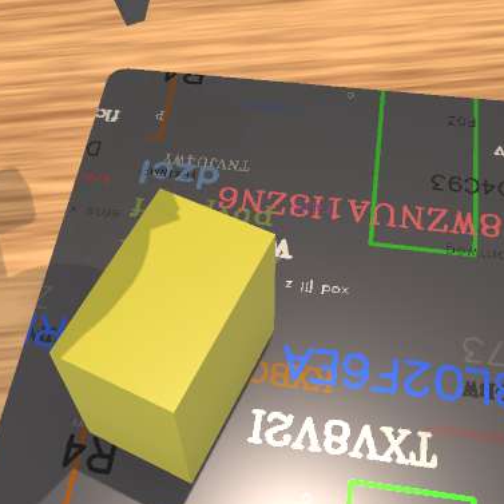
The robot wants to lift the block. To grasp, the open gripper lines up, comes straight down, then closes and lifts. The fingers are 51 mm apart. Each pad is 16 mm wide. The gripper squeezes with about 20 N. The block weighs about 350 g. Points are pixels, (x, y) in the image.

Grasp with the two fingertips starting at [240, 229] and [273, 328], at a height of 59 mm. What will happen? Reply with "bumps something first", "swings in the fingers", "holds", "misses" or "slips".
slips
